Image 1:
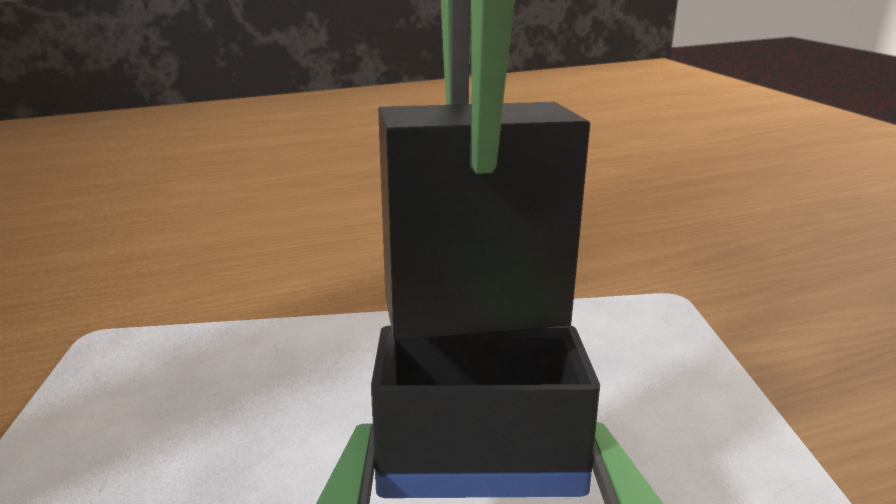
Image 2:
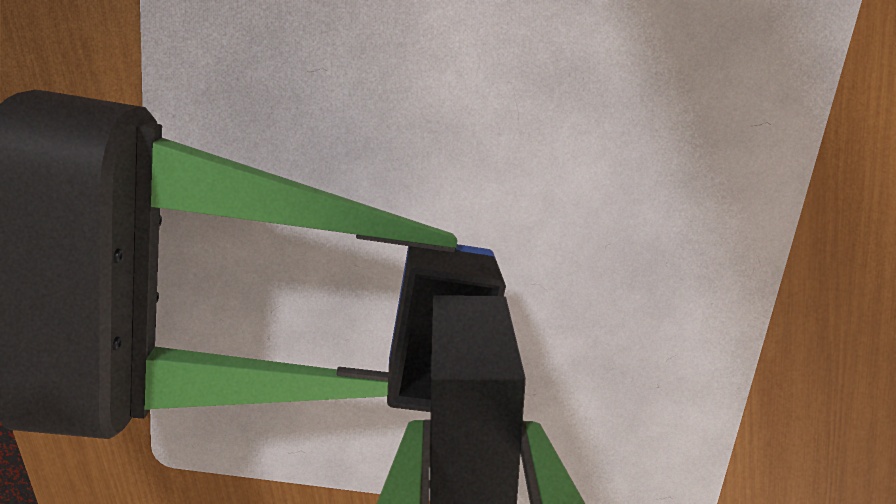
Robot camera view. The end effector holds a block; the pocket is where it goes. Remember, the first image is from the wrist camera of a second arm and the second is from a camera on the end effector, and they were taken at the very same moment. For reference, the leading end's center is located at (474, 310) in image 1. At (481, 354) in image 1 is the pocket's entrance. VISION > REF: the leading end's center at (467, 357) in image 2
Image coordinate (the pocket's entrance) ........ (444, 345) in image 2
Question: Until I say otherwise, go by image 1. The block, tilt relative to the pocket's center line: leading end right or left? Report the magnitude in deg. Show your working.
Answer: Leading end at (474, 310)
30 mm back along its center line: (476, 210)
If it were straight, that would be at (476, 208)
The difference has a component of 0.8 px right
At about 3.81 px/mm, that's 0.8 / 3.81 = 0.2 mm
Its tail end leans asin(0.2 / 30) = 0° that way
Final answer: 0 degrees

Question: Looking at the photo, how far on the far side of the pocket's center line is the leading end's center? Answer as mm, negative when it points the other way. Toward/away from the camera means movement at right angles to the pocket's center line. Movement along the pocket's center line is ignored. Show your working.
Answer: Image 1: leading end at (474, 310), pocket at (481, 354)
Image 2: leading end at (467, 357), pocket at (444, 345)
Let g be the gap along the axis, d the offset away from image 1's camera, and s the offset to the right in image 1
s ≈ -2.3 mm
In image 1 it looks 12.1 mm out along the axis: 0.87 g + 0.5 d = 12.1
In image 2 it looks 7.6 mm across the axis (right is positive): 0.94 d - 0.35 s = 7.6
Solving: g = 9.8 mm, d = 7.2 mm
Final answer: 7.2

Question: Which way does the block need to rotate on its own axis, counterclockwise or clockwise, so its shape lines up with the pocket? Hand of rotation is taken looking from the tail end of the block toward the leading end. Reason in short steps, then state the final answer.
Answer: Across its leading end, its midline runs from (389, 317) to (556, 304)
Matched to the pocket, that would run from (388, 310) to (559, 310)
So it's rolled about 9° counterclockwise
Final answer: clockwise

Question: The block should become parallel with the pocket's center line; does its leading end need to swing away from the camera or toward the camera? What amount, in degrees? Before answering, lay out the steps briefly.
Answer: If it were straight, the block would be seen about 64° from end-on
It's seen about 61° from end-on
Its tail end leans 64 - 61 = 3° toward the camera, so its leading end points away from the camera
Final answer: toward, 3 degrees
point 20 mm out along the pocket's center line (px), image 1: (483, 287)
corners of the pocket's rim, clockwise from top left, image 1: (394, 332), (563, 331), (582, 380), (388, 381)
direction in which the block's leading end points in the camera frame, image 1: [-0.01, 0.92, 0.40]
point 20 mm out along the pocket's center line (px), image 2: (448, 373)
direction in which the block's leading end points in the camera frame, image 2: [-0.01, -0.33, 0.94]
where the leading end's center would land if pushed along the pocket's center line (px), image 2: (465, 344)
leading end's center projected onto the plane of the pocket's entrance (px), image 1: (473, 341)

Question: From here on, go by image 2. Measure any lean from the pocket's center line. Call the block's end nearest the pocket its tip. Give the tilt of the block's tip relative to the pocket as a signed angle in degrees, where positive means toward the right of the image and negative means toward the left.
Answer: +3°
